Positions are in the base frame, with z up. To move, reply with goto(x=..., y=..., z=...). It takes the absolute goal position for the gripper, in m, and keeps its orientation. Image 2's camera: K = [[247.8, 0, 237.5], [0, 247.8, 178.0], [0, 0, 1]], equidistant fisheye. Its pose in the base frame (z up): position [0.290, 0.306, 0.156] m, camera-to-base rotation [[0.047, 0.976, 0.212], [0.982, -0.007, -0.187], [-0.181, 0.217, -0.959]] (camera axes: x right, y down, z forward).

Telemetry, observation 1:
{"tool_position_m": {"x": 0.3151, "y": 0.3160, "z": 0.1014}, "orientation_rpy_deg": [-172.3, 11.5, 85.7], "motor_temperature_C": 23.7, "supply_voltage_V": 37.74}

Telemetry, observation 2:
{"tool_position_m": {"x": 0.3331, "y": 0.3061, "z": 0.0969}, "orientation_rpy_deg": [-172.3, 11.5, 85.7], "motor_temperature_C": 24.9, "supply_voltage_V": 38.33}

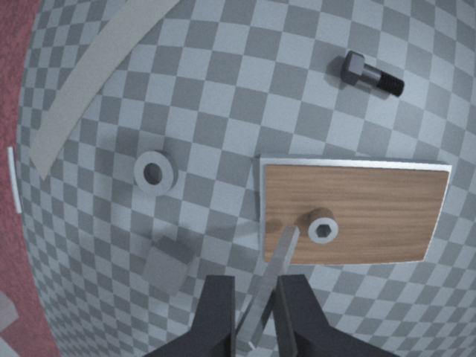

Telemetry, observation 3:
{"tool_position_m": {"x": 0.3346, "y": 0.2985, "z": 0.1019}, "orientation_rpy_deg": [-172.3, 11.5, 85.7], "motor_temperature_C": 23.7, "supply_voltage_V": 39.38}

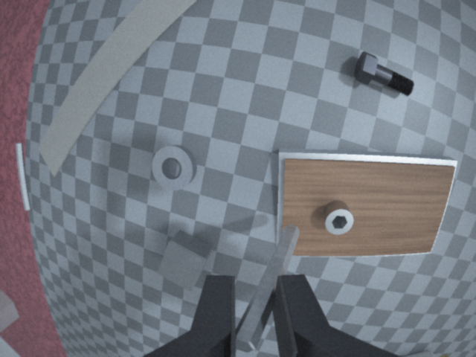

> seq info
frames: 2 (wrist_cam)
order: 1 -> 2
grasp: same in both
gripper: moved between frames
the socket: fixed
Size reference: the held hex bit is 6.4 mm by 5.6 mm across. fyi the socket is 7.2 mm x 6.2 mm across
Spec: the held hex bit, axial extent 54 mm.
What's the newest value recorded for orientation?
[-172.3, 11.5, 85.7]
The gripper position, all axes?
{"x": 0.3346, "y": 0.2985, "z": 0.1019}
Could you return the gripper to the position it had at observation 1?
goto(x=0.3151, y=0.3160, z=0.1014)
